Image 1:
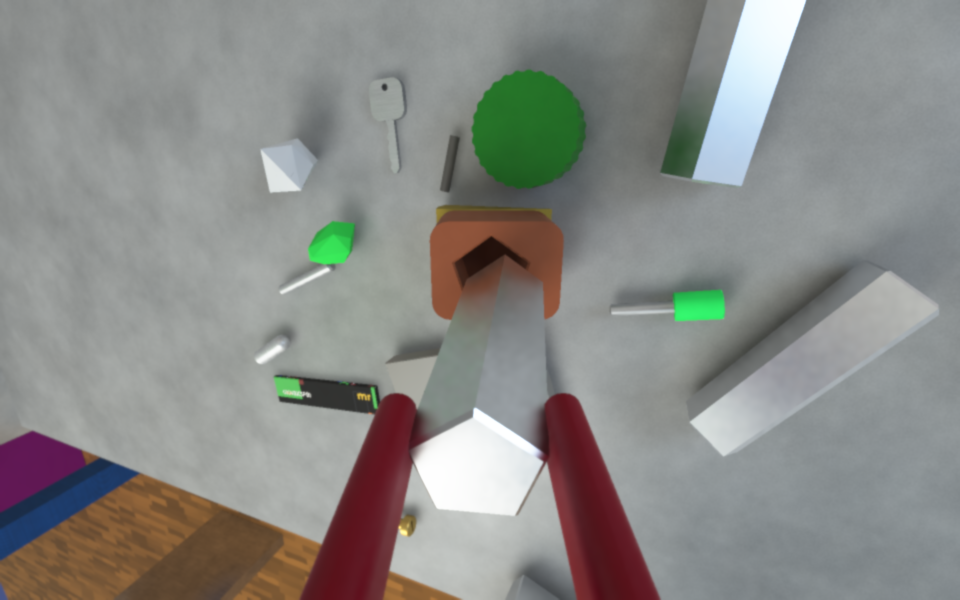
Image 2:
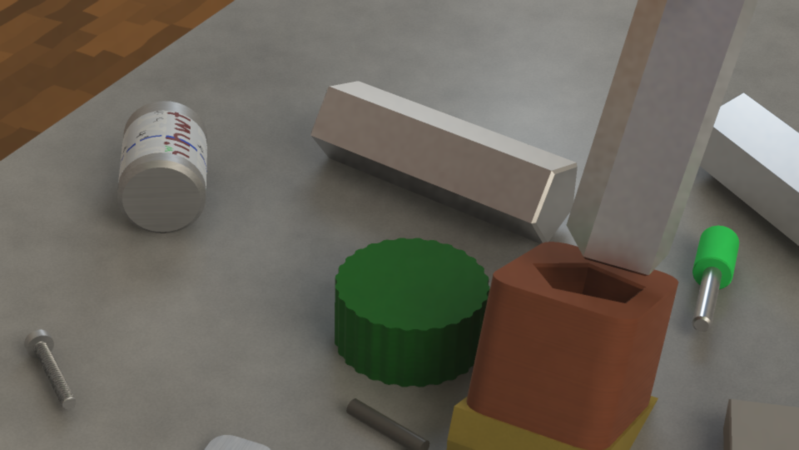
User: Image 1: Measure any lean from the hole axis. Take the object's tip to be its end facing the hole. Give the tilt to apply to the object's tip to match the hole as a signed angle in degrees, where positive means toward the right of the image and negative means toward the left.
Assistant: -8°
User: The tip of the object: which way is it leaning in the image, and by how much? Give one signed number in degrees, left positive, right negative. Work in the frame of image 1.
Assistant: -8°
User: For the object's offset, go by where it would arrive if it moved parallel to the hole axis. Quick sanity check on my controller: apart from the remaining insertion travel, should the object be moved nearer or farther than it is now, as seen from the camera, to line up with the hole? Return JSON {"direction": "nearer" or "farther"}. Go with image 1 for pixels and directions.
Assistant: {"direction": "nearer"}
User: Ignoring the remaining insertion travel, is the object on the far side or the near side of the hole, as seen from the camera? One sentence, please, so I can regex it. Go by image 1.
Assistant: It is on the far side.
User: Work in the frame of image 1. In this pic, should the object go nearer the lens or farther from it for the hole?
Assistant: Nearer
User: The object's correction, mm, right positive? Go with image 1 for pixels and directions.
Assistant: -5.1 mm
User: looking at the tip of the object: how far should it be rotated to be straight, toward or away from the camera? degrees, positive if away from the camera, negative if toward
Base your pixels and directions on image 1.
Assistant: +6°
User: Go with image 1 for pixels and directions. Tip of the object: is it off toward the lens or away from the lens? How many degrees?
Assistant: Toward the lens, 6°
